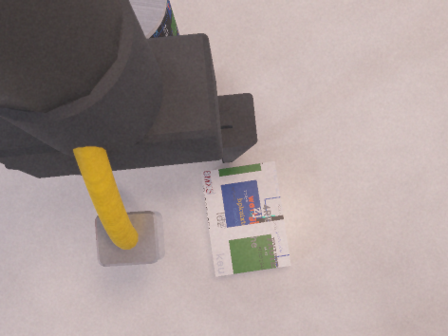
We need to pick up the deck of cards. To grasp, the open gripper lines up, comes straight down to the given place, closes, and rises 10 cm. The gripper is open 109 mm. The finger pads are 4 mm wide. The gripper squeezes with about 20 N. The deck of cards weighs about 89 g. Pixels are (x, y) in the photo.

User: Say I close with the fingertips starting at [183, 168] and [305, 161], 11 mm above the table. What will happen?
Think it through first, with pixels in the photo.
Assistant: Way in: clear.
The fingers overlap it by 7 mm from their tips.
They meet a corner or a slope.
That's too steep for friction to hold.
Answer: It slips out as the fingers close.
